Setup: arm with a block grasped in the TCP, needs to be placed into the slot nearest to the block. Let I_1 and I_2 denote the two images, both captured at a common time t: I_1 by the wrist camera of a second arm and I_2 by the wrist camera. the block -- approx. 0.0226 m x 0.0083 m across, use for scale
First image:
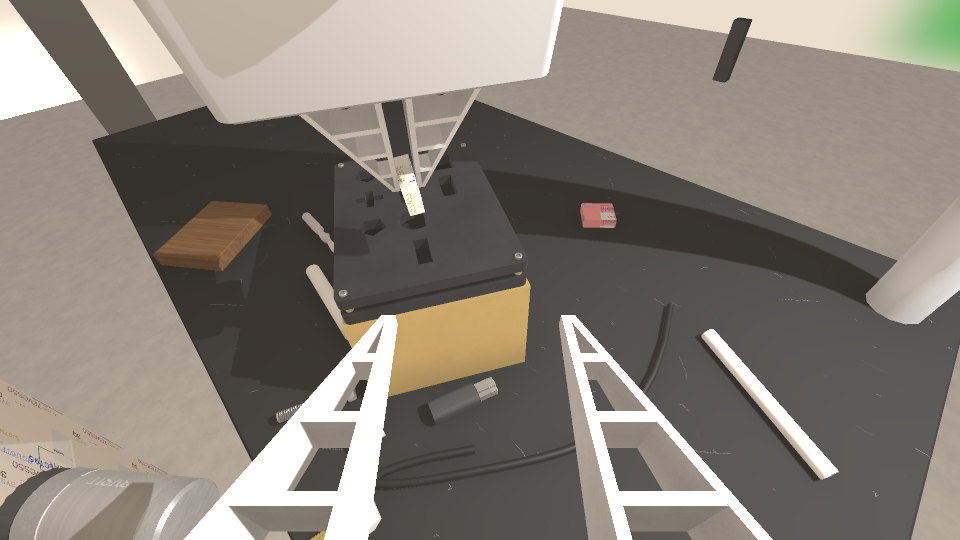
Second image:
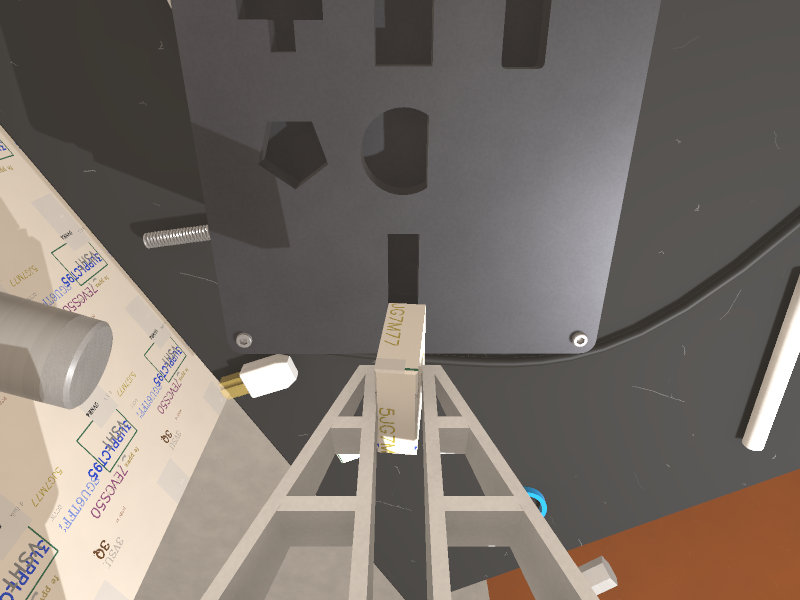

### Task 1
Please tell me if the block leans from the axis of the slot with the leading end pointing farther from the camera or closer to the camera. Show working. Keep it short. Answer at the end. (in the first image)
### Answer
Leading end at (414, 201)
20 mm back along its center line: (405, 173)
If it were straight, that would be at (408, 170)
The difference has a component of 2.1 px closer to the camera
At about 0.98 px/mm, that's 2.1 / 0.98 = 2.1 mm
Its tail end leans asin(2.1 / 20) = 6° that way, so its leading end points farther from the camera
So: Farther
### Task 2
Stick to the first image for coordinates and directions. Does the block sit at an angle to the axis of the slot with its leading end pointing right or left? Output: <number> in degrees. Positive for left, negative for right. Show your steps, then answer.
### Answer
Leading end at (414, 201)
20 mm back along its center line: (405, 173)
If it were straight, that would be at (408, 170)
The difference has a component of 4.0 px left
At about 1.91 px/mm, that's 4.0 / 1.91 = 2.1 mm
Its tail end leans asin(2.1 / 20) = 6° that way, so its leading end points right
So: -6
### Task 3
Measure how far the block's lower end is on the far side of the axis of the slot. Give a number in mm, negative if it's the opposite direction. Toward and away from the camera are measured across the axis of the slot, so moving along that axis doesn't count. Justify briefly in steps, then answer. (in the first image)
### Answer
The first image: leading end at (414, 201), slot at (422, 250)
The second image: leading end at (407, 343), slot at (403, 271)
Let g be the gap along the axis, d the offset away from the first image's camera, and s the offset to the right in the first image
s ≈ 0.7 mm
In the first image it looks 28.2 mm out along the axis: 0.75 g + 0.66 d = 28.2
In the second image it looks 16.7 mm out along the axis: 0.4 g - 0.92 d + 0.05 s = 16.7
Solving: g = 38.7 mm, d = -1.3 mm
So: -1.3
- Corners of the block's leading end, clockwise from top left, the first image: (405, 191), (417, 188), (424, 212), (411, 216)
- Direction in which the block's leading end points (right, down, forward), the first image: [0.12, 0.61, 0.79]
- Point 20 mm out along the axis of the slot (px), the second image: (403, 301)
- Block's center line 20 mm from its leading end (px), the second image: (398, 402)
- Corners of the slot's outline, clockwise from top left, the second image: (387, 234), (419, 234), (418, 306), (387, 306)
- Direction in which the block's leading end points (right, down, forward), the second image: [0.10, -0.54, 0.84]
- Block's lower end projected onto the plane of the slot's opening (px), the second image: (405, 275)
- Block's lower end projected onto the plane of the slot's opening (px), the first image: (424, 252)
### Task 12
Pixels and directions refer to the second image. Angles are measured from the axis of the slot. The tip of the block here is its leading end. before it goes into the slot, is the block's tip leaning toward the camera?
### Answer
yes
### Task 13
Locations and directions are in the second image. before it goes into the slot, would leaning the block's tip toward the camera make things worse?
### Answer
yes
